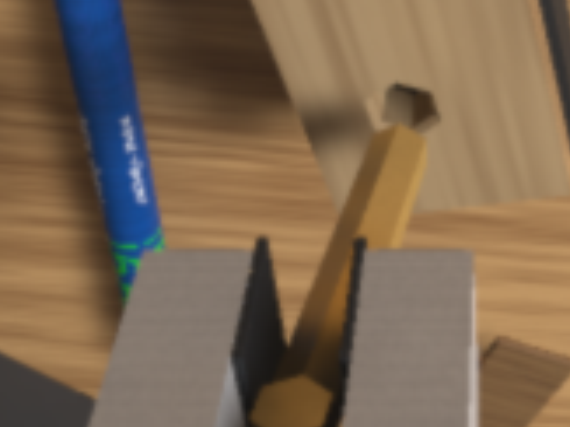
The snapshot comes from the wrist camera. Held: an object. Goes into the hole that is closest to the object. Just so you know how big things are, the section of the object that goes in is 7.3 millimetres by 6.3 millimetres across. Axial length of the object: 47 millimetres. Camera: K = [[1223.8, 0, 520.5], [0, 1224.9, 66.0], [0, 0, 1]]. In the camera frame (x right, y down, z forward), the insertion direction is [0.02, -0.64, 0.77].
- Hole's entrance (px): (402, 111)
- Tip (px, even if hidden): (401, 146)
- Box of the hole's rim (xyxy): [373, 88, 432, 133]
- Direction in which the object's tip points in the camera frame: [0.14, -0.54, 0.83]
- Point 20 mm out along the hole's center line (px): (386, 233)
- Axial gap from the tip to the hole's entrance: 7 mm
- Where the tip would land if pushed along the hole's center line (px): (406, 108)
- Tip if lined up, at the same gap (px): (397, 149)

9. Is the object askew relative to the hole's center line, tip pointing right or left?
Right

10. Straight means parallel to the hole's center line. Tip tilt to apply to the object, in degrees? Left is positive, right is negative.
+8°

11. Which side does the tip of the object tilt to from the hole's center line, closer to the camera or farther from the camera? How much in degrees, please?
Farther, 6°

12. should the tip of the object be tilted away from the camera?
no

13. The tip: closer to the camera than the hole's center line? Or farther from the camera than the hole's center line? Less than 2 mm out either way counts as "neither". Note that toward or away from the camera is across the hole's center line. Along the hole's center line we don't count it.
neither

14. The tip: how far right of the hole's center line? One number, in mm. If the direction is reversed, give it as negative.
0

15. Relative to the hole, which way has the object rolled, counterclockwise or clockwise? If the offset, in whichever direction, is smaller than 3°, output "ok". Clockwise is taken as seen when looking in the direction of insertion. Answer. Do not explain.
Clockwise

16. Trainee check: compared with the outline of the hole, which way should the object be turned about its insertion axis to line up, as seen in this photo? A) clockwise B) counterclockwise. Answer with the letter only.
B
